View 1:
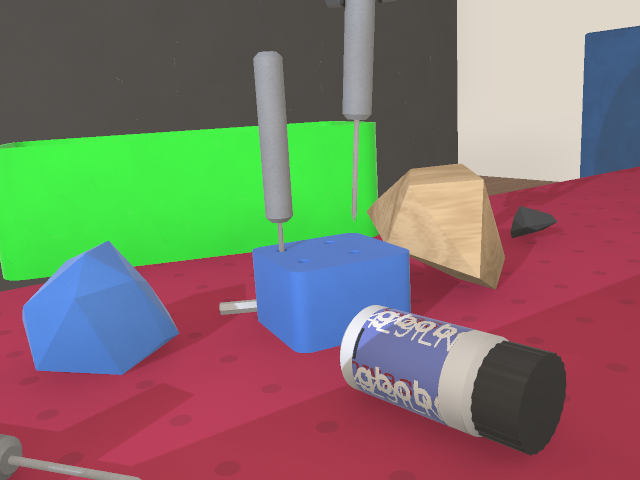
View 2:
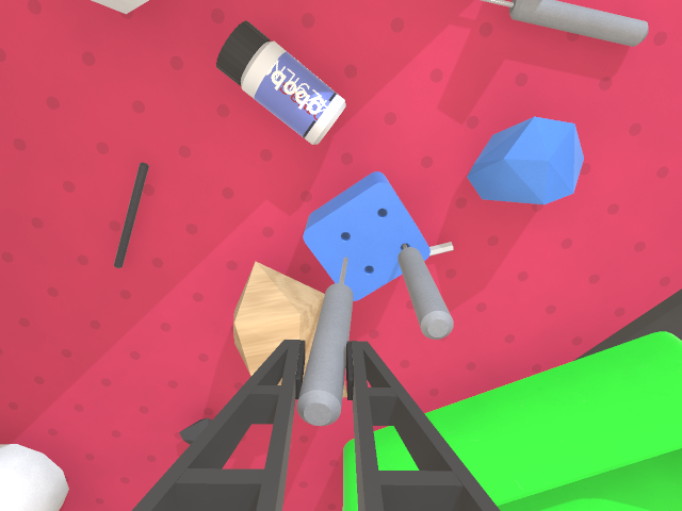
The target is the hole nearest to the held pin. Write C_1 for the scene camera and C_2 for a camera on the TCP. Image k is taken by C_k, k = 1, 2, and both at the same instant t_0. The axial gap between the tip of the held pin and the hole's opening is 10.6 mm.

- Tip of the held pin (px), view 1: (353, 221)
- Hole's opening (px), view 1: (354, 252)
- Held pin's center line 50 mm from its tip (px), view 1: (357, 88)
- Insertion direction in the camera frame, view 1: [0.06, 0.97, 0.22]
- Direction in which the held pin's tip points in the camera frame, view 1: [-0.01, 0.97, 0.23]
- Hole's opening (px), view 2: (345, 236)
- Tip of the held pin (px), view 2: (346, 256)
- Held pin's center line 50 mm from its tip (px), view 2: (337, 308)
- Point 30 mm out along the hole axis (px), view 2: (345, 259)
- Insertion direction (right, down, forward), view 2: [-0.01, -0.35, 0.94]
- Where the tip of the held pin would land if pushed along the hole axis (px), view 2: (346, 249)
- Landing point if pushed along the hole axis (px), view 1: (355, 248)

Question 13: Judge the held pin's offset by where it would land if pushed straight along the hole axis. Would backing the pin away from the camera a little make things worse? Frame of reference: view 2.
Yes

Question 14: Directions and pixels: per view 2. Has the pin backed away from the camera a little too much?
Yes

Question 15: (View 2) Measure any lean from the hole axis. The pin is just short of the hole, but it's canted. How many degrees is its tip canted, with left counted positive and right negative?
-4.1°

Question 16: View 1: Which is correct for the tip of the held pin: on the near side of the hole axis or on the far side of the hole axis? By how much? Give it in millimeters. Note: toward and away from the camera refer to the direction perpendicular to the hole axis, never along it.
Far side, 6.4 mm

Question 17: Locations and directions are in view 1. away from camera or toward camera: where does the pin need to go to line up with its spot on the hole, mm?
toward camera, 6.4 mm
